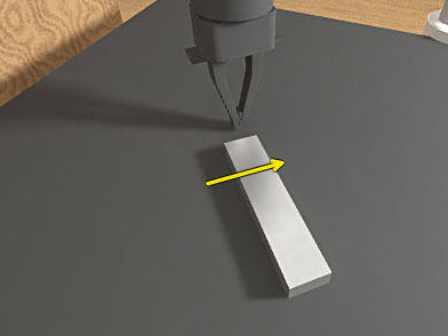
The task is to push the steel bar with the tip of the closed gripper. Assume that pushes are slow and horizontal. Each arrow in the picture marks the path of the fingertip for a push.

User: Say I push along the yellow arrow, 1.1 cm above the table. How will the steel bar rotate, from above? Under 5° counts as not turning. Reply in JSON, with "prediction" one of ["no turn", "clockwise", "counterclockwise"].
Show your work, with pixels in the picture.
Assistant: The push goes from (207, 183) to (282, 162).
In the picture, it goes mostly right.
The center of mass is at (269, 203).
The push's line passes above the center of mass.
Pushing right, above the center of mass, turns it clockwise.
Answer: {"prediction": "clockwise"}
